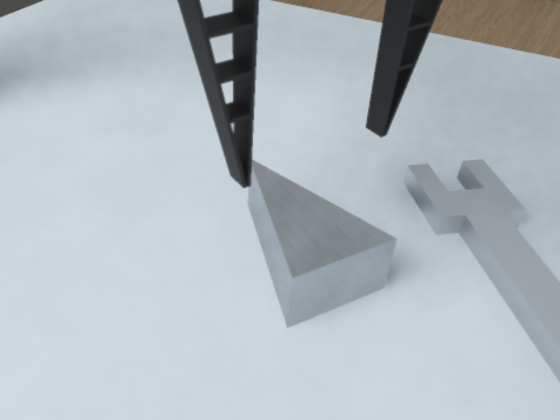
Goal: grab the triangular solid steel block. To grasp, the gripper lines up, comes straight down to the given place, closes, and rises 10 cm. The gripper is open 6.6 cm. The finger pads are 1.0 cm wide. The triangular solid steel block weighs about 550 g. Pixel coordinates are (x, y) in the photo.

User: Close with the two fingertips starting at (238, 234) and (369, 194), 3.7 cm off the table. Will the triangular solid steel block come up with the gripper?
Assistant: No
